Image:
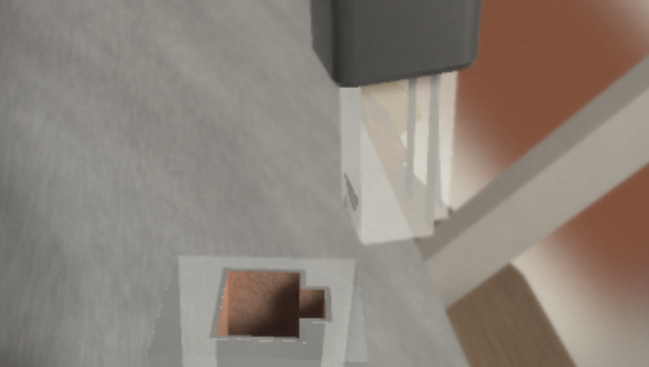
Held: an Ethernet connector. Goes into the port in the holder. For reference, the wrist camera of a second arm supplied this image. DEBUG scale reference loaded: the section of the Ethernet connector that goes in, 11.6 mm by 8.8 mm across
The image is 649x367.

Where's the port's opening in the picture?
(260, 302)
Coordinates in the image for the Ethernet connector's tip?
(384, 217)
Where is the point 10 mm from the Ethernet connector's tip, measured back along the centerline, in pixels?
(385, 116)
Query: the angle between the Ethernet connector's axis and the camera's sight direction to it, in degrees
67
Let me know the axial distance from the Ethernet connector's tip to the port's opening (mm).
2.1
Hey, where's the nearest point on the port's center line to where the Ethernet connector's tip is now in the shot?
(261, 280)
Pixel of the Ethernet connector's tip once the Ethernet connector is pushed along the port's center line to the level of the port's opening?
(381, 237)
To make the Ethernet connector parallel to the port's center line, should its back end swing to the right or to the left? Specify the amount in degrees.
6 degrees right
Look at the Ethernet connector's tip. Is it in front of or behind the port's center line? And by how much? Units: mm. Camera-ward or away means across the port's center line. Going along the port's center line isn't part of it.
14.9 mm behind
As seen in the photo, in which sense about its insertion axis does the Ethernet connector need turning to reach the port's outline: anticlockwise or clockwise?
clockwise
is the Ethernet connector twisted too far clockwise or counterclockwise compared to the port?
counterclockwise
